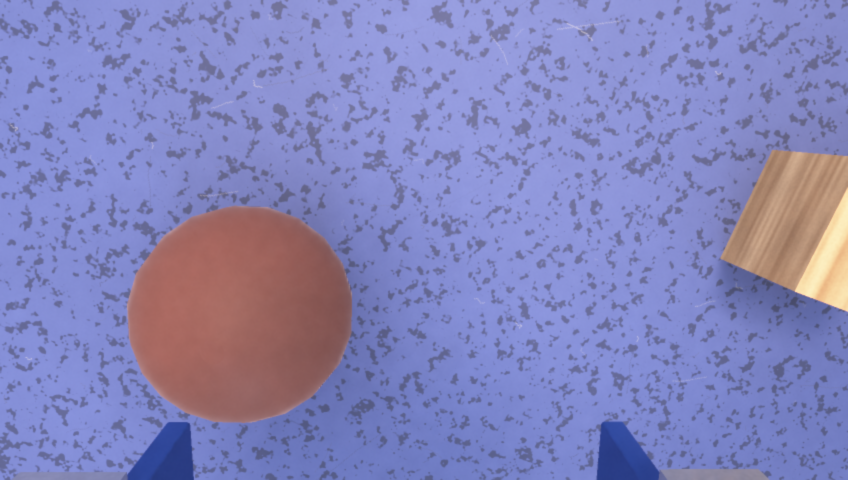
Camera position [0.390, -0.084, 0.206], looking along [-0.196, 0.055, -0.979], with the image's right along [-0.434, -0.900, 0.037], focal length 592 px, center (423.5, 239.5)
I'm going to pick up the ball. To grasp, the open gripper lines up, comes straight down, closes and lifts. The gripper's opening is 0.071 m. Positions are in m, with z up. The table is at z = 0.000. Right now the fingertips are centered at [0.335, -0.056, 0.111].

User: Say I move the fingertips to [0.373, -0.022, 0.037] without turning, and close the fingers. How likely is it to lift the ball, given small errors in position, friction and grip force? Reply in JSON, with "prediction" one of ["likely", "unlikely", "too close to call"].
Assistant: {"prediction": "likely"}

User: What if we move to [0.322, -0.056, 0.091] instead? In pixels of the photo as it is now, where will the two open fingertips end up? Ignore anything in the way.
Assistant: [258, 470] and [590, 469]
